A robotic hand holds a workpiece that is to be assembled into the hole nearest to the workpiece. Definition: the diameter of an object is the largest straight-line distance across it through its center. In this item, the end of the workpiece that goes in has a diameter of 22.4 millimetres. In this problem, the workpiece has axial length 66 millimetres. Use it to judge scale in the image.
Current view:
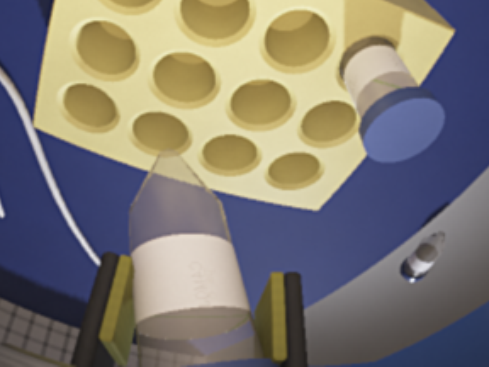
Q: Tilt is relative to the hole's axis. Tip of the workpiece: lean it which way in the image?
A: Right
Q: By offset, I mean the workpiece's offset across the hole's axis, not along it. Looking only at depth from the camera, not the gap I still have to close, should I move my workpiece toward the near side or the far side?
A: Toward the far side.
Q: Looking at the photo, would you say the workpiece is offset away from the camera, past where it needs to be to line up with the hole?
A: No
